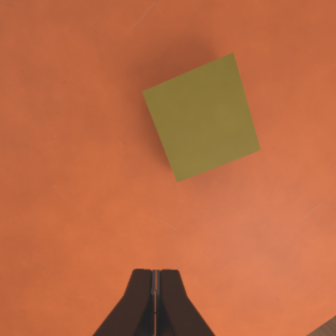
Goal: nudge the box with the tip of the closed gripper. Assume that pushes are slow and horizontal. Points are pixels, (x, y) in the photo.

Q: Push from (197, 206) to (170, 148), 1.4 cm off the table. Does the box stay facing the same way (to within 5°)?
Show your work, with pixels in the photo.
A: In the photo, it goes mostly up.
The center of mass is at (199, 121).
The push's line passes left of the center of mass.
Pushing up, left of the center of mass, turns it clockwise.
Answer: No
